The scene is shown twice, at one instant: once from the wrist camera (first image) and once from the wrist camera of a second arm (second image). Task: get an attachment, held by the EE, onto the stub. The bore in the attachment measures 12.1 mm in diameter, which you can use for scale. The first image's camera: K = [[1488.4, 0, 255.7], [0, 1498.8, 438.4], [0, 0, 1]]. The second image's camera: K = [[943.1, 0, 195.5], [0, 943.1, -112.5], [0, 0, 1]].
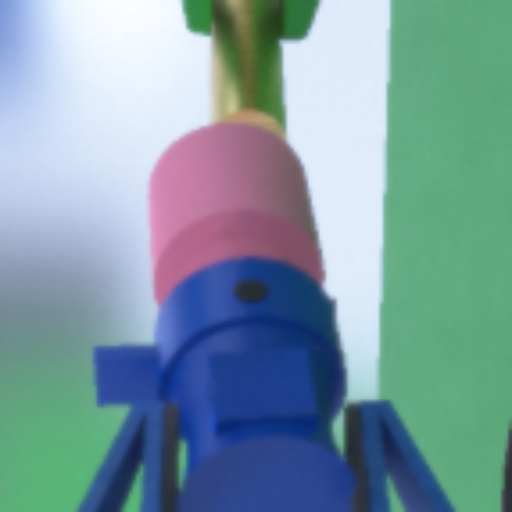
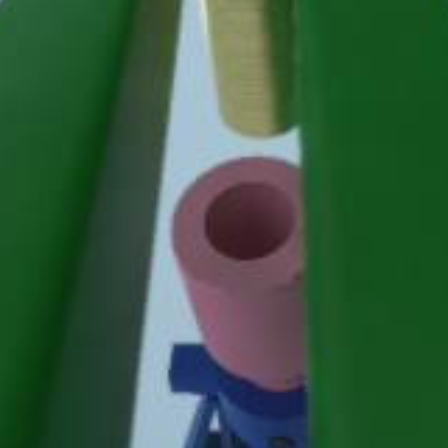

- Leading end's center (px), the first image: [227, 191]
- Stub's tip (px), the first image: [248, 145]
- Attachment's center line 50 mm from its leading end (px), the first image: [261, 450]
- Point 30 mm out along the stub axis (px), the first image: [251, 271]
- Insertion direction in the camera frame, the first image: [-0.02, -0.68, 0.73]
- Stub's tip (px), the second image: [263, 102]
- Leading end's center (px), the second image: [249, 219]
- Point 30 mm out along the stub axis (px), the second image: [280, 250]
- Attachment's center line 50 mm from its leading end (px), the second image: [297, 416]
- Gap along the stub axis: 17.7 mm
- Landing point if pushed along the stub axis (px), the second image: [236, 127]
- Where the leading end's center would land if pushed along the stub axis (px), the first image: [227, 120]

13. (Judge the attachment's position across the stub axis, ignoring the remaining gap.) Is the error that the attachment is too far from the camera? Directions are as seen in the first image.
No

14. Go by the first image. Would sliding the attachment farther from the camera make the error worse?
No

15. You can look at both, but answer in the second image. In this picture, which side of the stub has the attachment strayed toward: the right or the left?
It has strayed toward the left.

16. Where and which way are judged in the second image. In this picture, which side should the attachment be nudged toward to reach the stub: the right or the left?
It should be nudged toward the right.
